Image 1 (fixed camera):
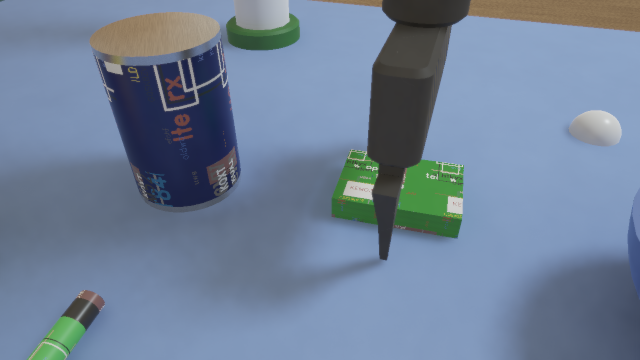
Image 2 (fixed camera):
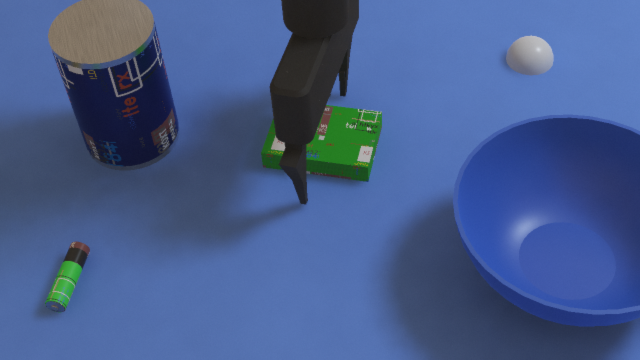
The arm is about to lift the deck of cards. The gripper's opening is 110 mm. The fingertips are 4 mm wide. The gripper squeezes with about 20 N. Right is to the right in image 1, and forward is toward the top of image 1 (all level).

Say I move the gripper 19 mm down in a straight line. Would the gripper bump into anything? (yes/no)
yes
